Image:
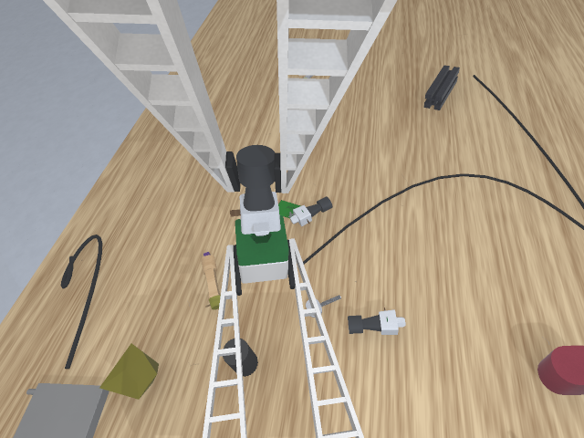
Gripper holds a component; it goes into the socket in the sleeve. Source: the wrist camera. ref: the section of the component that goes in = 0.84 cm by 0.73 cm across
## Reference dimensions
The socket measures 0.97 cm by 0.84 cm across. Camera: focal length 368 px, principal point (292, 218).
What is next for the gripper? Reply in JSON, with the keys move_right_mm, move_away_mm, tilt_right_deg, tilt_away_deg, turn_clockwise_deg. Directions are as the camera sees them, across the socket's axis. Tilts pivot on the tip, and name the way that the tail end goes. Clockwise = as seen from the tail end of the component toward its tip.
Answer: {"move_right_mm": 0.0, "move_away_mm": -0.1, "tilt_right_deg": 0, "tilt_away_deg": 0, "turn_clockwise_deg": 0}
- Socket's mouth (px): (261, 235)
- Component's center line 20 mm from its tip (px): (258, 201)
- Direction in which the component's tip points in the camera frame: [-0.03, 0.64, 0.77]
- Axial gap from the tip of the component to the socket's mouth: 3 mm
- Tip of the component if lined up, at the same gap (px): (260, 231)
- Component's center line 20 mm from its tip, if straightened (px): (258, 201)
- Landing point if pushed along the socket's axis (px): (261, 234)
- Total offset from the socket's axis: 0 mm
